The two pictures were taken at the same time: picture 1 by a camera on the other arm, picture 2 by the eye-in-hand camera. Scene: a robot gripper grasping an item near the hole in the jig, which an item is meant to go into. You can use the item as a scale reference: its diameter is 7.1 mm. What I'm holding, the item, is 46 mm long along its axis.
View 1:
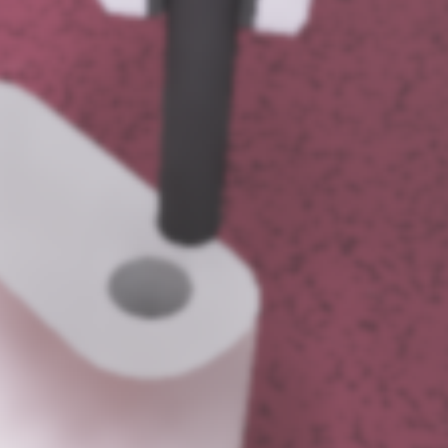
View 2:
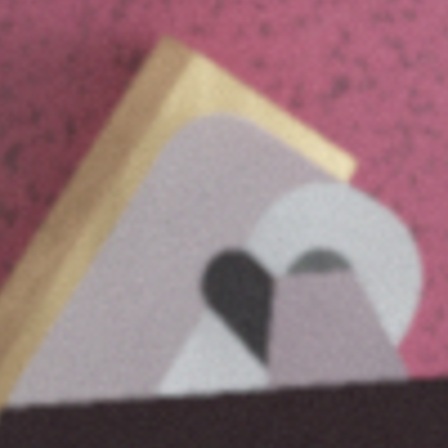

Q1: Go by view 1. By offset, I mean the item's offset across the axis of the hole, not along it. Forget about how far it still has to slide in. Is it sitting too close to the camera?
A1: No
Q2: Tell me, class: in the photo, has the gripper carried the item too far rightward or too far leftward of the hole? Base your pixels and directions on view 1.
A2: It has carried it too far rightward.
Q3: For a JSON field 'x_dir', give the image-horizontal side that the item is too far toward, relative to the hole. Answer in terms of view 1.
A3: right
